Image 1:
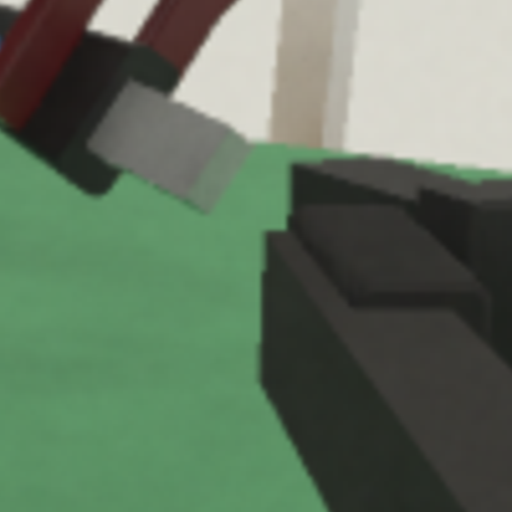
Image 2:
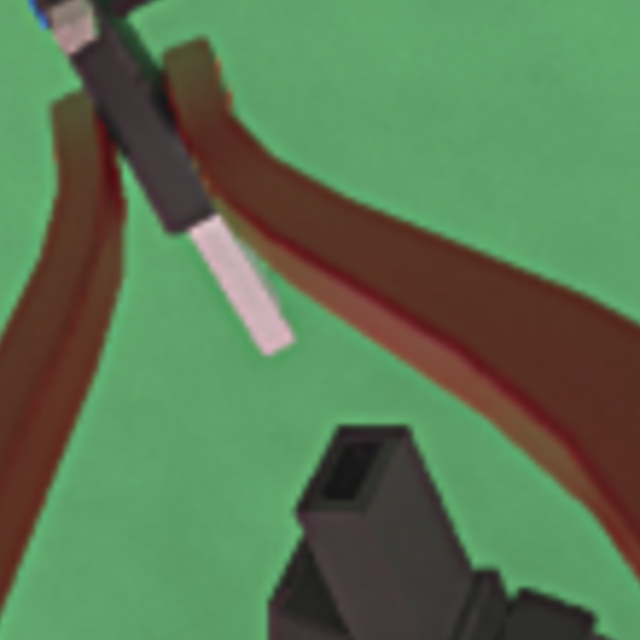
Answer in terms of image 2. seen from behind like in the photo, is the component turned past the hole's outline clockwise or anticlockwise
anticlockwise

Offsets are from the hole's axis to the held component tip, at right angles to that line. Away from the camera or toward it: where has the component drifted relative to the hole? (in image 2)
Toward it

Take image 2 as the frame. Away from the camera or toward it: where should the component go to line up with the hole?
Away from it

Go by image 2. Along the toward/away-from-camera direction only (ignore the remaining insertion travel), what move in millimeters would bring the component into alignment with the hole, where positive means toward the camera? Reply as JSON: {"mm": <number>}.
{"mm": -1.6}

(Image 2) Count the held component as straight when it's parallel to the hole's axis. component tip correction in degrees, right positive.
-6

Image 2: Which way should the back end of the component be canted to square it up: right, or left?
It should be canted right.

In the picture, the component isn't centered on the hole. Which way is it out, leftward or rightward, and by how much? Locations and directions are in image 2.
Leftward, 1.0 mm

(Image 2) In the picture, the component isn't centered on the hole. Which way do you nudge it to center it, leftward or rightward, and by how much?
Rightward, 1.0 mm

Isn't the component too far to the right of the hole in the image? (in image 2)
No

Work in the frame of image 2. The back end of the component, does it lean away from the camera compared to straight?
No

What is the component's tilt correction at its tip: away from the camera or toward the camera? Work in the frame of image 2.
The tip needs 3° toward the camera.

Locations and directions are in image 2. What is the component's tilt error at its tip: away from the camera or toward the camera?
The tip is off by 3° away from the camera.
